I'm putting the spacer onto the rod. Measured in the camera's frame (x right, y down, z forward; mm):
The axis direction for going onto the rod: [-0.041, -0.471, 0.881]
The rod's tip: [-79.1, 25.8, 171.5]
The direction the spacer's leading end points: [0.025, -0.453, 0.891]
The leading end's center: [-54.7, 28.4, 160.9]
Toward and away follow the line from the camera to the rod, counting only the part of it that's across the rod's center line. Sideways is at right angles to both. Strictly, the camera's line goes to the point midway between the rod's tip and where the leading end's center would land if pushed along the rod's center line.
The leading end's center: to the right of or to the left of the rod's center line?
Right
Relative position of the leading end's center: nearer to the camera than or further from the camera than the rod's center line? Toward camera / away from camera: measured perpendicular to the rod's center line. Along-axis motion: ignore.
Nearer
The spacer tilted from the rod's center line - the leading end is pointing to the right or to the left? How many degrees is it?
4 degrees right
